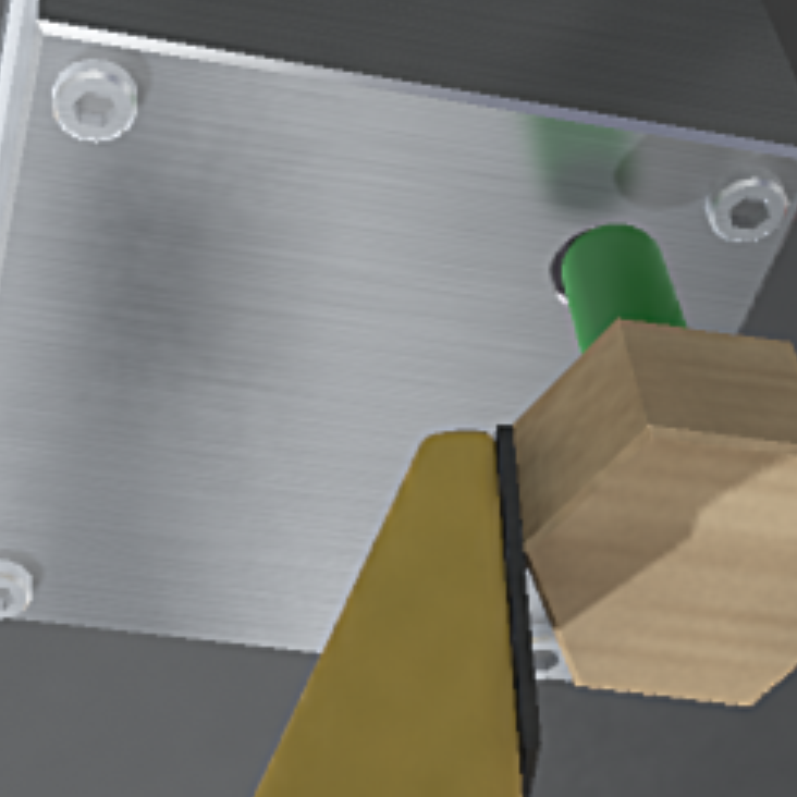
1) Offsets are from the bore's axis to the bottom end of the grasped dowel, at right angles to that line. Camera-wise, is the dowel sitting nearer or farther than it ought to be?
nearer
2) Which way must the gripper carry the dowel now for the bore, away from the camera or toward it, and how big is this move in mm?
Away from the camera, 4.7 mm.
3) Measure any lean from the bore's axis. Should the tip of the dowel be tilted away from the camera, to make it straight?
No
